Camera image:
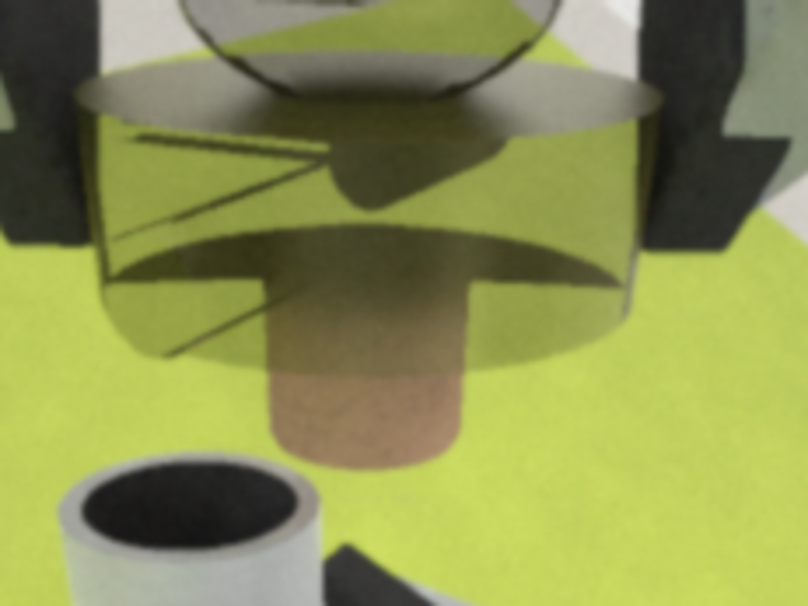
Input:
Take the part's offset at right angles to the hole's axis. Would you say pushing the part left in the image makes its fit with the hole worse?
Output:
No

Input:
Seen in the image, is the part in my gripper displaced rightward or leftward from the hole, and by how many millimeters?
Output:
Rightward, 15.6 mm

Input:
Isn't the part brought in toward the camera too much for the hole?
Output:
No

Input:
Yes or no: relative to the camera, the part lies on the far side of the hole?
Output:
Yes
